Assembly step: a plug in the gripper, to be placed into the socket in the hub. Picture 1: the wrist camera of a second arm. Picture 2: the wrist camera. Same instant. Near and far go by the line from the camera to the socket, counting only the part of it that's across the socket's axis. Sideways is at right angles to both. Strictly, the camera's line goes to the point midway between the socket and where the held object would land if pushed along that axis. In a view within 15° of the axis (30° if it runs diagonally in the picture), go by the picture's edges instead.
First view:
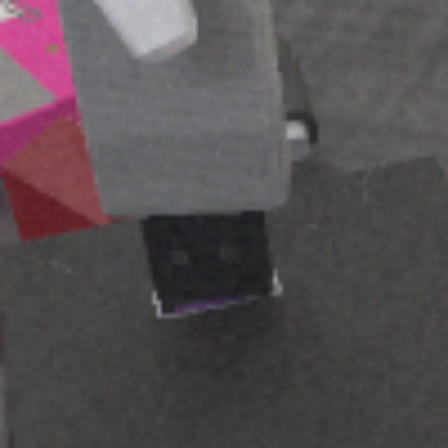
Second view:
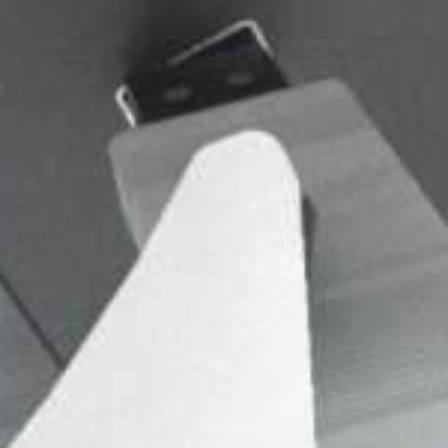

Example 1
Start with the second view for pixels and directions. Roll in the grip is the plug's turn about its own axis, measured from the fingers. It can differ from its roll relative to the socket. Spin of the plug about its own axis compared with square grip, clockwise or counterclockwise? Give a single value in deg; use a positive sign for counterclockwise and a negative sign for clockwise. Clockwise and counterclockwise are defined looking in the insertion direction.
-15
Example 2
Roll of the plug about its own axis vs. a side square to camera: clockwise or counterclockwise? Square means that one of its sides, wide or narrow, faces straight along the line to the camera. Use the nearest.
Clockwise
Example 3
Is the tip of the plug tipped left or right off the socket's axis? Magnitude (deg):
0 degrees
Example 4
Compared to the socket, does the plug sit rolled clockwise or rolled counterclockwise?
Clockwise
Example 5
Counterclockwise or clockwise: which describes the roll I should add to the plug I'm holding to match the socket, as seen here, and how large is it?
Counterclockwise, 16°.
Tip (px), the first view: (215, 286)
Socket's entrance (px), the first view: (216, 291)
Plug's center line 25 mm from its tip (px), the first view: (177, 82)
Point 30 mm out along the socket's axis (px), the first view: (169, 42)
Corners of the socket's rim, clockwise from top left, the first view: (156, 290), (269, 265), (277, 292), (161, 317)
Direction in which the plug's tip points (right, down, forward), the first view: [0.08, 0.81, 0.58]
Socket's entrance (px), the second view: (196, 80)
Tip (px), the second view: (197, 81)
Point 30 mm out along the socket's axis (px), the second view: (294, 259)
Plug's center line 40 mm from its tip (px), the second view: (338, 339)
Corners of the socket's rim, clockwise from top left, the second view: (118, 93), (249, 22), (273, 68), (145, 138)
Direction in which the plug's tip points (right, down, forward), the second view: [-0.27, -0.52, 0.81]
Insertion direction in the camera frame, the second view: [-0.27, -0.52, 0.81]
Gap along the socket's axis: 0 mm
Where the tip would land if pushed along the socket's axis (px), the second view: (196, 79)
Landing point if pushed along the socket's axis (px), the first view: (216, 290)
